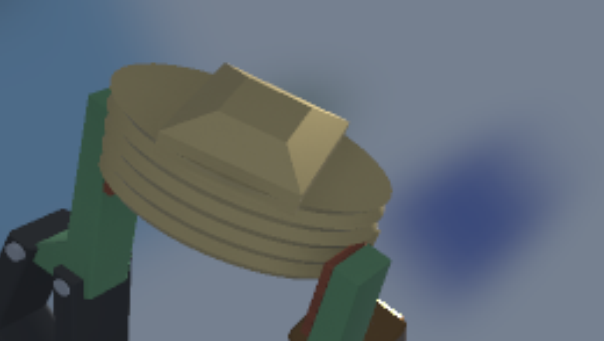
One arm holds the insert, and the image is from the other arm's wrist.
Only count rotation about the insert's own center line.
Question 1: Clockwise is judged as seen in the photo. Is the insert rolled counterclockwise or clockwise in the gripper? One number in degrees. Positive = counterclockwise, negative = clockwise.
19

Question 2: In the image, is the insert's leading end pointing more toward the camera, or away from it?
Toward
